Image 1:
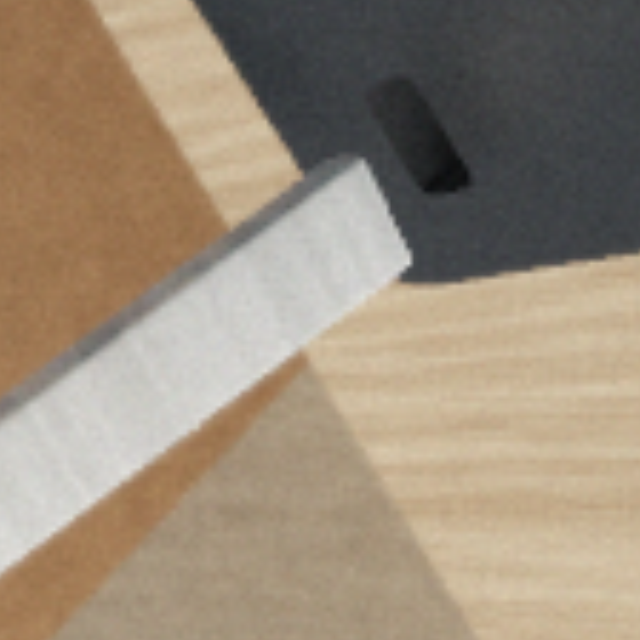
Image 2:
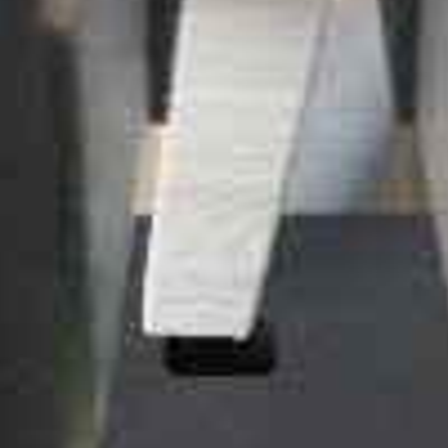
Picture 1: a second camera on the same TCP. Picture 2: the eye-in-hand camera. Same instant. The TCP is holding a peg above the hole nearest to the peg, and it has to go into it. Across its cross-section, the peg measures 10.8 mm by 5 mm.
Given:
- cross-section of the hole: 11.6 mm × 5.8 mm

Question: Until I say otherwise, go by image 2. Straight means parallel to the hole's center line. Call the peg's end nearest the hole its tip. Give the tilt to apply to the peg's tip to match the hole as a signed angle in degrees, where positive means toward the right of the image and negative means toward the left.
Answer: +7°
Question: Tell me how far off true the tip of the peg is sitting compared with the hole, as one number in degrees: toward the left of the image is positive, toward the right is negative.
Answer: 7°
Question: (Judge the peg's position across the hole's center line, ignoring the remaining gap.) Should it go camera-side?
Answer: Yes.
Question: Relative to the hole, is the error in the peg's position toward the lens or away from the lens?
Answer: Away from the lens
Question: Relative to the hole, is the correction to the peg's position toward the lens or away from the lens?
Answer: Toward the lens
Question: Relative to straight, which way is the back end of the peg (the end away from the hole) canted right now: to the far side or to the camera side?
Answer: Far side
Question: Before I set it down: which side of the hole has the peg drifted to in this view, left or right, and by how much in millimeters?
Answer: Left, 2 millimeters
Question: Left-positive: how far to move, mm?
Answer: -2 mm
